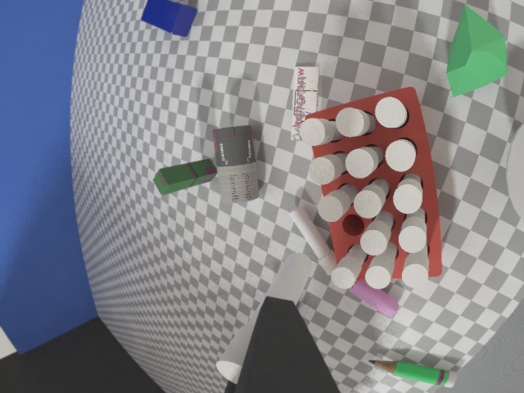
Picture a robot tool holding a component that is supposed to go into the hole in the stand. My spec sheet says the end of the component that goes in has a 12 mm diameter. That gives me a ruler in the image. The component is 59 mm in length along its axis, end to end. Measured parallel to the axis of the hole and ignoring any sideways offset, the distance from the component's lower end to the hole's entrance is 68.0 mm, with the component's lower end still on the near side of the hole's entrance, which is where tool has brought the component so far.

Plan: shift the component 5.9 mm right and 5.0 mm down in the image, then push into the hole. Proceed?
Not yet. Swing the component's rear end 10.1° left and 7.2° up in the image, pivoting on its tip. Then make that move, and guide it straight in.

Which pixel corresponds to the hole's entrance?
[353, 225]

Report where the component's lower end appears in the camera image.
[299, 262]

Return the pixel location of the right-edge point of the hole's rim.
[364, 227]

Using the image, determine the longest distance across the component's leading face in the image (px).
24 px

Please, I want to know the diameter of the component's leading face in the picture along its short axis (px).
19 px

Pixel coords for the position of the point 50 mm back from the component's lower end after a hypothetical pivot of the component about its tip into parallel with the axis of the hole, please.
[225, 329]

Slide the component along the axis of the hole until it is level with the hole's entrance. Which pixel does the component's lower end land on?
[345, 216]
